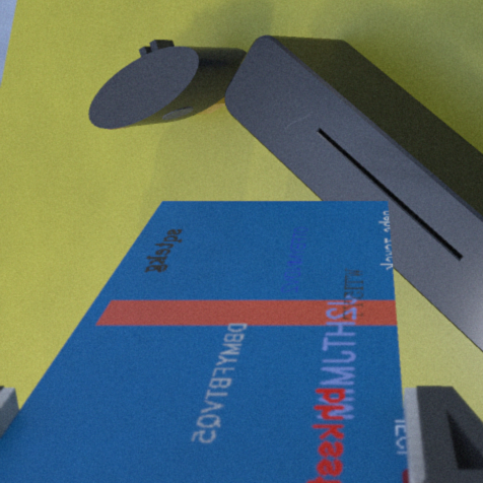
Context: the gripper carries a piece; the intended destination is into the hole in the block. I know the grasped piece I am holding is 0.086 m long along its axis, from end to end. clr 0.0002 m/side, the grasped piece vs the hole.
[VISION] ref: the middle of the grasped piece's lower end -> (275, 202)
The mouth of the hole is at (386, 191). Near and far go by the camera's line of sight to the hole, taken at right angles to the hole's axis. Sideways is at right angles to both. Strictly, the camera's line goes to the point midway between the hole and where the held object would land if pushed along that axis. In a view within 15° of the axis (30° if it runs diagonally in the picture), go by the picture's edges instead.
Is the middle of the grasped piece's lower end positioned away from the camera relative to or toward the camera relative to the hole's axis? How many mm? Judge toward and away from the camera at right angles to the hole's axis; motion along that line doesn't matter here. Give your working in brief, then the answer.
Tip at (275, 202), hole at (386, 191)
Gap along the axis ≈ 35.8 mm
Pushed straight in, it lands at (346, 178)
Its miss has a component of 32.9 px away from the camera
Scale that way ≈ 3.09 px/mm
Offset = 32.9 / 3.09 = 10.6 mm
Answer: 10.6 mm away
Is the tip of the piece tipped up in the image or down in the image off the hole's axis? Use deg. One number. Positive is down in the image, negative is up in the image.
-22
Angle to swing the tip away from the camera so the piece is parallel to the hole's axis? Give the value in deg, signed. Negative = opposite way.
-20
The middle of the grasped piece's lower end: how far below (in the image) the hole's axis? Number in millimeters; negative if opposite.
-7.1
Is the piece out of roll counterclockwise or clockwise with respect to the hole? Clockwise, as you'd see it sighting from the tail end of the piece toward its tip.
Counterclockwise
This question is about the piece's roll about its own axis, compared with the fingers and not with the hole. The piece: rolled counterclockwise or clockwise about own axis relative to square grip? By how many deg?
0°
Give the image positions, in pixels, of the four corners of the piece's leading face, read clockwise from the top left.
(168, 200), (382, 200), (382, 203), (168, 203)
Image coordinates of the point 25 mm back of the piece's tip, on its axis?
(259, 253)
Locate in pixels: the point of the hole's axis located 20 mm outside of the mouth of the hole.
(352, 204)
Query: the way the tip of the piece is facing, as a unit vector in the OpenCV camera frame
[0.00, -0.31, 0.95]
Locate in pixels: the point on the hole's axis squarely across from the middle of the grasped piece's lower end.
(320, 217)
